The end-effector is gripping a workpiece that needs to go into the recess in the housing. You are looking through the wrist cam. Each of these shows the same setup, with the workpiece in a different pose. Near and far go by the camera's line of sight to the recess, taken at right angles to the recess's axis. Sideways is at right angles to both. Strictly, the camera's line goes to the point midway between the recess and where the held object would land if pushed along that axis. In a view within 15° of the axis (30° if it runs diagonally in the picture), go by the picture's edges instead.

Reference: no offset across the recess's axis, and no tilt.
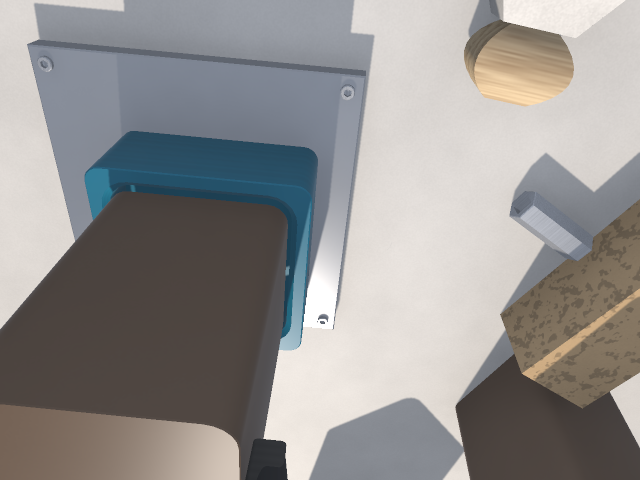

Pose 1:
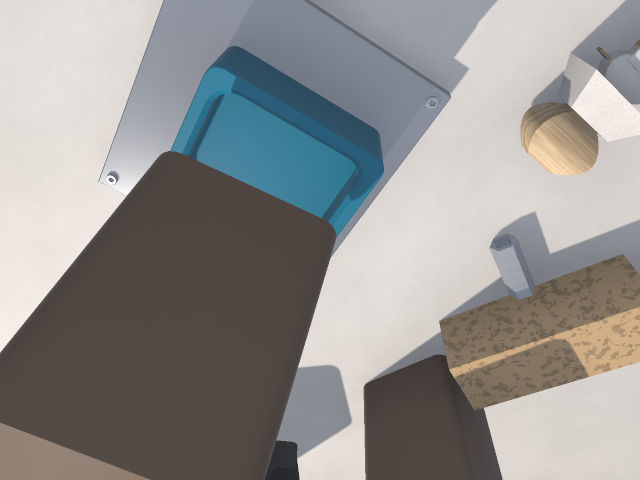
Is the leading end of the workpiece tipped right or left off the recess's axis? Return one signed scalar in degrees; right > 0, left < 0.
5

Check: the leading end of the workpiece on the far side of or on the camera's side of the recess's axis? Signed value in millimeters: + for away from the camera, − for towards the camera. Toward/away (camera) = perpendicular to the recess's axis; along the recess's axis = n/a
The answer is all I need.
2.9

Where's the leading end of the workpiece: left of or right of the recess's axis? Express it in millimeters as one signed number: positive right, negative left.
-3.0

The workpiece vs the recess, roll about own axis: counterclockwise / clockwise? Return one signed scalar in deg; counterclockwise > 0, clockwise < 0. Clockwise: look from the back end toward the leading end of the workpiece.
7

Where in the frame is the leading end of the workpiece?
(230, 246)

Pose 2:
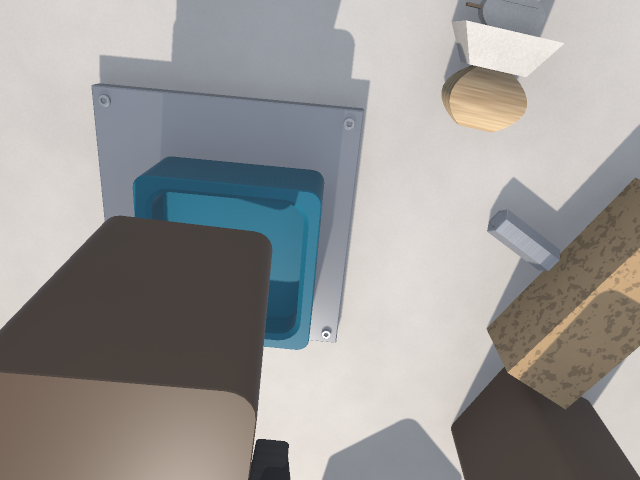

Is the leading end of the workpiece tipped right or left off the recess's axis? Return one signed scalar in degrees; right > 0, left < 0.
-5

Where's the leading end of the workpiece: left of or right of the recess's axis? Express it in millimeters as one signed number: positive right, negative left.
-8.3

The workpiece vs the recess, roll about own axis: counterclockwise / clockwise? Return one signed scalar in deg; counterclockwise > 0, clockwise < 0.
-4

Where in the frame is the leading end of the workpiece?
(185, 297)

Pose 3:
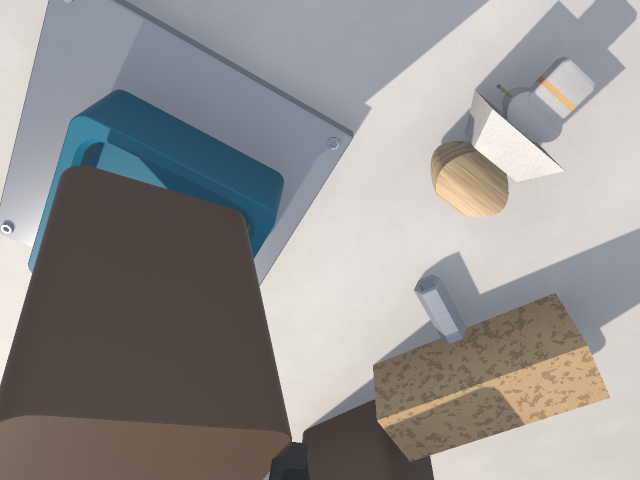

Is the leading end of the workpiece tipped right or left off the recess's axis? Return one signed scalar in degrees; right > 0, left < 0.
-18

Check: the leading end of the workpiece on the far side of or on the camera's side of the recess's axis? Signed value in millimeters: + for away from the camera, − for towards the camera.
-3.3

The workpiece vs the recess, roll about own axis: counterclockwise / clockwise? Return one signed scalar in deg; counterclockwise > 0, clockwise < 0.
1

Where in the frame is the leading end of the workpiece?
(138, 256)

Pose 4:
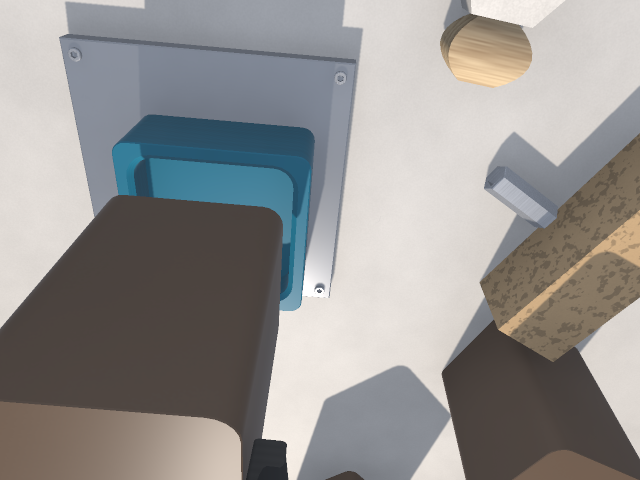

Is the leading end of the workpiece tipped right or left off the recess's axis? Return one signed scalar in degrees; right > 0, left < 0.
0

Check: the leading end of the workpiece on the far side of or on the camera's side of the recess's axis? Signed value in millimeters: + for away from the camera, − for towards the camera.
-0.1

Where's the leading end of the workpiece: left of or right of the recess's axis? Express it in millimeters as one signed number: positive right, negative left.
-0.2

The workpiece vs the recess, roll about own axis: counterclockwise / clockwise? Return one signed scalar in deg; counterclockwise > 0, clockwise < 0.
0

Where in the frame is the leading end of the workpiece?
(198, 273)

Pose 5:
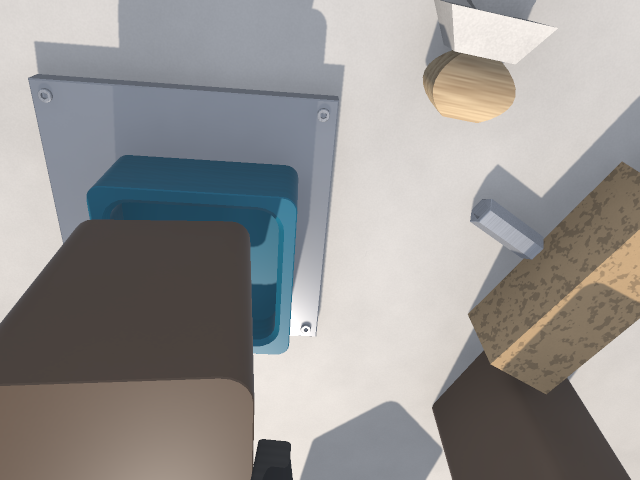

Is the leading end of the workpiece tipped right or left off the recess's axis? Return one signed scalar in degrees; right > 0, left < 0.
-4

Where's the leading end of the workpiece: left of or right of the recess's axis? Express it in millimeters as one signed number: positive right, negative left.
-7.8

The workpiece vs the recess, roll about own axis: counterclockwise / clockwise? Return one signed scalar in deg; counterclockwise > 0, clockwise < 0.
0

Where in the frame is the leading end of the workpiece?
(168, 294)

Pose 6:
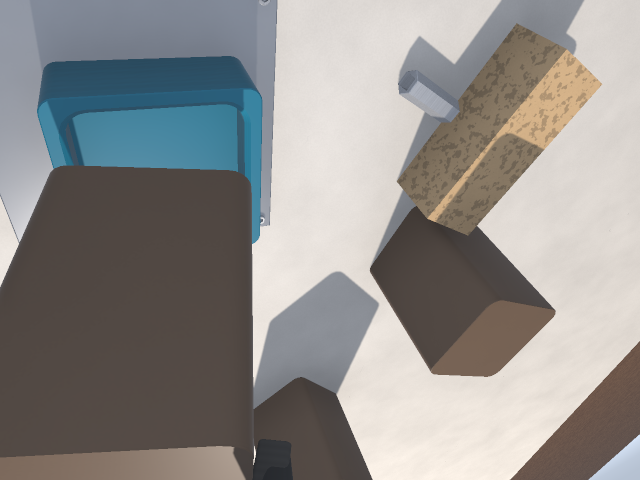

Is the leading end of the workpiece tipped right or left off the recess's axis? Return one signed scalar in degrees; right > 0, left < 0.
14

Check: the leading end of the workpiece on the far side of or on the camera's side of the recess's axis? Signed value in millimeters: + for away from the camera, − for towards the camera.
-0.3

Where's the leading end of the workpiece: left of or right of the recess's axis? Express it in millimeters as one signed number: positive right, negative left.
-5.3

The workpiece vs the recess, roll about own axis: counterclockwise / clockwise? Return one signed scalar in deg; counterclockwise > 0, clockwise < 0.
0

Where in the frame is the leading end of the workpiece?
(162, 237)

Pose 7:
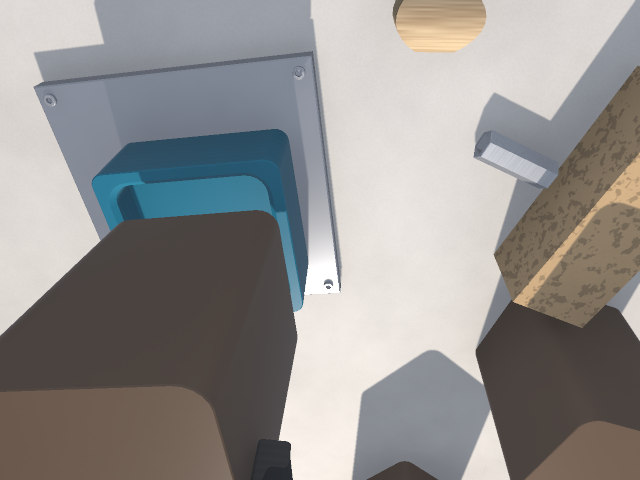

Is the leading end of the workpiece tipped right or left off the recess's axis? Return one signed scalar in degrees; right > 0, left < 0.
4

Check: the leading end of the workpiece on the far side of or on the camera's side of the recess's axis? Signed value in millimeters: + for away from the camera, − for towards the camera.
-4.7

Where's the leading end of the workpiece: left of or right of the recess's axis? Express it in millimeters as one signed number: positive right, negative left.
7.5

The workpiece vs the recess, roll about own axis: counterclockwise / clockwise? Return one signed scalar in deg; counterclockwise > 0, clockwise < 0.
0

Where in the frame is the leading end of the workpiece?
(209, 288)
